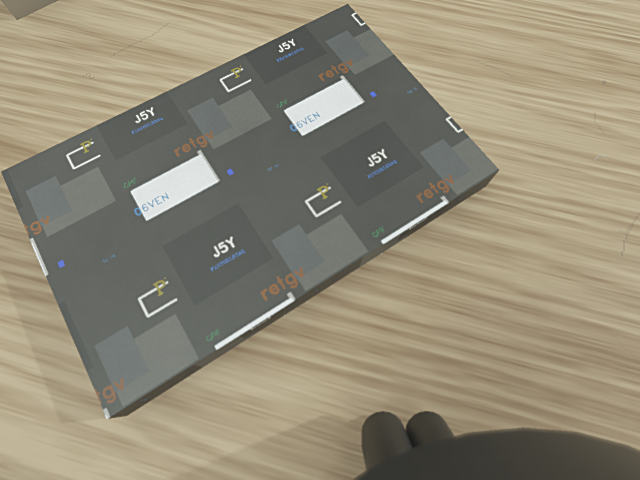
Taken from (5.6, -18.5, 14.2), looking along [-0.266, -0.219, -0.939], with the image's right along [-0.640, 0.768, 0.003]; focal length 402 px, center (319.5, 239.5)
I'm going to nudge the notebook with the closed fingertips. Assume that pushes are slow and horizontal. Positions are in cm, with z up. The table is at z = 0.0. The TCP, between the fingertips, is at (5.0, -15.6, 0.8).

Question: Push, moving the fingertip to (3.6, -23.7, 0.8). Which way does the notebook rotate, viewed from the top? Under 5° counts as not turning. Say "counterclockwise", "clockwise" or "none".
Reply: clockwise
